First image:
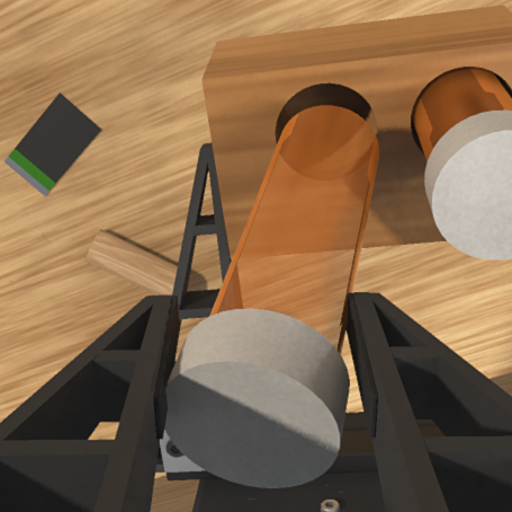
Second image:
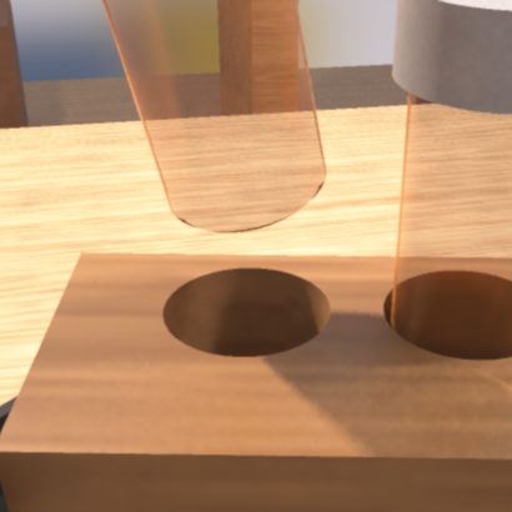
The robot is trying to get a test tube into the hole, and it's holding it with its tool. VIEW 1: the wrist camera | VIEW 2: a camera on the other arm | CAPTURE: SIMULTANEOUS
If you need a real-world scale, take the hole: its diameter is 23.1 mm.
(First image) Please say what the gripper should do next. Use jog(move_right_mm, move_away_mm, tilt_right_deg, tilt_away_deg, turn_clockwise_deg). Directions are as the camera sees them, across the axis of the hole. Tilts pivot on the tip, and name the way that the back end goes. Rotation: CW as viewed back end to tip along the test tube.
jog(-0.5, 2.5, 10, -8, 0)
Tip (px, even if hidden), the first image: [329, 148]
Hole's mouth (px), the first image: [326, 133]
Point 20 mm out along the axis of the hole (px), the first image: [328, 166]
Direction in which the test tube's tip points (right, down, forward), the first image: [0.24, -0.61, 0.76]
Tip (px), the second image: [248, 189]
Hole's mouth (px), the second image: [246, 309]
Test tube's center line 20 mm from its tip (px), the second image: [211, 40]
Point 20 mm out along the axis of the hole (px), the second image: [242, 173]
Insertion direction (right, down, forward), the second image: [0.00, 0.81, 0.59]
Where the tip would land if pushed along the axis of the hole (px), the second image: [252, 299]
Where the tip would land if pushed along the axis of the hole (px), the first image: [327, 122]

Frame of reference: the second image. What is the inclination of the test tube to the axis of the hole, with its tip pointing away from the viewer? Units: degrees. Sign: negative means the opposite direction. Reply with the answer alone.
+7

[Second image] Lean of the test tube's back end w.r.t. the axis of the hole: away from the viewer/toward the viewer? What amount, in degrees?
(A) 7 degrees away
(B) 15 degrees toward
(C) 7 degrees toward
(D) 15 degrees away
C

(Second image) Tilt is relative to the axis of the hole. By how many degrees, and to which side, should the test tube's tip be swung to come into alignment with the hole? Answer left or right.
11 degrees, left

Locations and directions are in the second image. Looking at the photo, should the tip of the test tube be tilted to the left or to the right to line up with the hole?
To the left.
